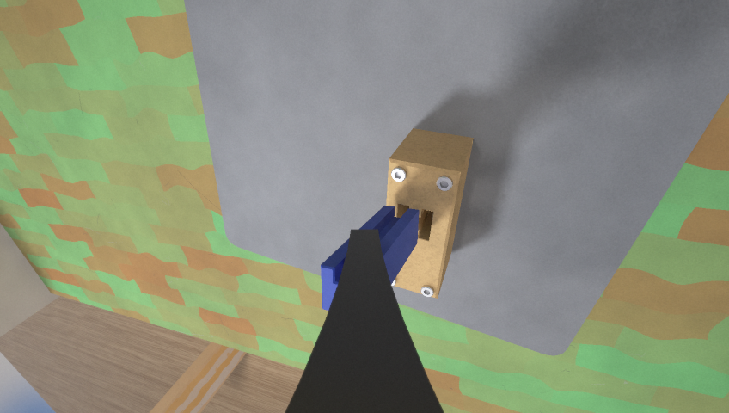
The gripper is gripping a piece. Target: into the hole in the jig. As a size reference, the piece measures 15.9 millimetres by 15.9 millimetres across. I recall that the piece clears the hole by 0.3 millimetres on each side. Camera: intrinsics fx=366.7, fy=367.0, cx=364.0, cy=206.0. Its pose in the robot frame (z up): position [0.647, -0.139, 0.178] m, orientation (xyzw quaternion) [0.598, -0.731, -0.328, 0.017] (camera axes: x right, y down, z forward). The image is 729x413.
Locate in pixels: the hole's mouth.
(413, 222)
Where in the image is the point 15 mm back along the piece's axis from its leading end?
(390, 236)
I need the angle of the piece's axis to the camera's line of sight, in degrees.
26.5
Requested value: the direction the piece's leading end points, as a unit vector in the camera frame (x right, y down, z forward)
[0.37, -0.30, 0.88]
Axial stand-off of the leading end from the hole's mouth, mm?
6.5 mm
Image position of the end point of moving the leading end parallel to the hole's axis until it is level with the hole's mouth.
(405, 216)
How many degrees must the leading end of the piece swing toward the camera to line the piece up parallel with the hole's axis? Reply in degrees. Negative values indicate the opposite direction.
11.6
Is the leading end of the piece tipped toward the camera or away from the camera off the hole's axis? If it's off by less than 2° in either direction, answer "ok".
away
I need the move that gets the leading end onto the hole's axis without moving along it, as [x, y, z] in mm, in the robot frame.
[-3.7, -3.2, 0.0]
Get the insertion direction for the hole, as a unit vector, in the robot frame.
[0.00, 0.00, -1.00]
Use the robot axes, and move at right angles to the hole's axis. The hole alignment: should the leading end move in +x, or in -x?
-x
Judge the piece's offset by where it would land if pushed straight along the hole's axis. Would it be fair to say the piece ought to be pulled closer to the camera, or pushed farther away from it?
pushed
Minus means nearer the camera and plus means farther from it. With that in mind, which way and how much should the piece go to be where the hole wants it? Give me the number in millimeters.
+1.1 mm
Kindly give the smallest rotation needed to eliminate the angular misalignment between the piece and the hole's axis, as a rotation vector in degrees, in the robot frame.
[-3, -12, 0]
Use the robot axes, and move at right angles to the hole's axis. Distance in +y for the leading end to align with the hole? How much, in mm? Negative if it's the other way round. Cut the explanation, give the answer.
-3.2
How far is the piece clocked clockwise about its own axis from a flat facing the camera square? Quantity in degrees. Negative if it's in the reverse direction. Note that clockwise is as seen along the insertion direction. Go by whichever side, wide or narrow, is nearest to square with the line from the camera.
-34.1
